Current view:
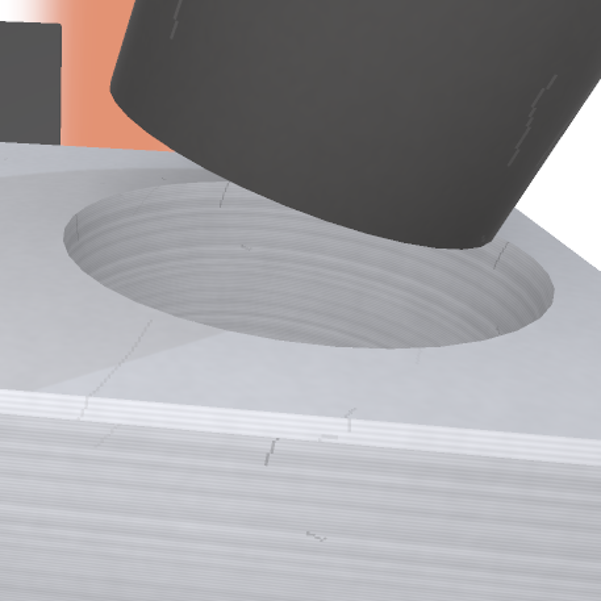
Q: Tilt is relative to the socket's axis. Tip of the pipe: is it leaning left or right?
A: Left.

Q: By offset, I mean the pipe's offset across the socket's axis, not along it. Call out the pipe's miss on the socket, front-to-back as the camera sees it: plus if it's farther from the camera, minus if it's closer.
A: +10.8 mm

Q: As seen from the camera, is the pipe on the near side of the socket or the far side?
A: far

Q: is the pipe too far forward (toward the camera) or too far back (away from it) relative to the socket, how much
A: too far back, 10.8 mm

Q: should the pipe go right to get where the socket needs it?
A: yes

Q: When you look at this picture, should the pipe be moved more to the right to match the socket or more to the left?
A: right

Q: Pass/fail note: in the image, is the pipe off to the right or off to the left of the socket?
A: Off to the left
